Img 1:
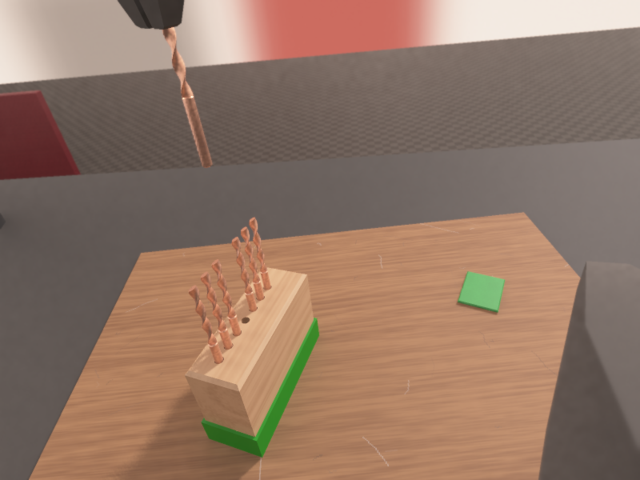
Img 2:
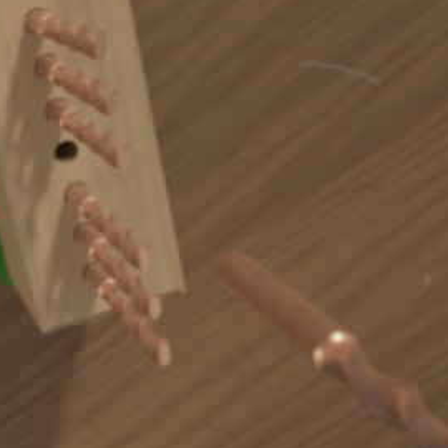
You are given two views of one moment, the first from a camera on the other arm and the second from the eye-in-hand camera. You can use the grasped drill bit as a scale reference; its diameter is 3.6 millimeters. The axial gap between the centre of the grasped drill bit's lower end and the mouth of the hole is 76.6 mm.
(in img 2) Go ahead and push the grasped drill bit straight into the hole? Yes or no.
No. Shift the grasped drill bit 2.6 mm toward the bottom of the picture. Then guide it straight in.
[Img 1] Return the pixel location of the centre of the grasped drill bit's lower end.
(207, 165)
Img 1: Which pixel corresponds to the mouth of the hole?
(245, 320)
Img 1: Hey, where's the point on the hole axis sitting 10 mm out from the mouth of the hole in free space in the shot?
(241, 304)
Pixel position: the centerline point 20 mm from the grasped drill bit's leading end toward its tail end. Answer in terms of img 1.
(191, 109)
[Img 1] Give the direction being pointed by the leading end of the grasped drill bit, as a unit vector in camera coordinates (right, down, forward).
[0.11, 0.81, 0.58]
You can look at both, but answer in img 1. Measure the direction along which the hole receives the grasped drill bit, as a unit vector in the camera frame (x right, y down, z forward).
[0.09, 0.81, 0.58]
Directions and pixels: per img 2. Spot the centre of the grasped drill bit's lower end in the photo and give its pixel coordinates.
(234, 268)
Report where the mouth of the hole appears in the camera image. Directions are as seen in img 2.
(66, 152)
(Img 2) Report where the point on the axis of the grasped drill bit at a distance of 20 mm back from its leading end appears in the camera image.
(317, 336)
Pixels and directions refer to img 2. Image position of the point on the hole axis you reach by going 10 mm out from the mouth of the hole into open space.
(80, 163)
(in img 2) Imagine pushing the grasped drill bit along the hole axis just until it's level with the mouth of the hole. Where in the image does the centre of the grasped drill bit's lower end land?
(66, 136)
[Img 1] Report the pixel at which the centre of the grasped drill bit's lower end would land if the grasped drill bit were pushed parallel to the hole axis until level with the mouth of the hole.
(249, 316)
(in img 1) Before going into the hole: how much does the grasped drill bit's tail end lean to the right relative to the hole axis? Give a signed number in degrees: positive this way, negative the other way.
-1
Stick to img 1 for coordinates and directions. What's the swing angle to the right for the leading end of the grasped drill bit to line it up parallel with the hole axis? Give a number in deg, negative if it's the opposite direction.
-1
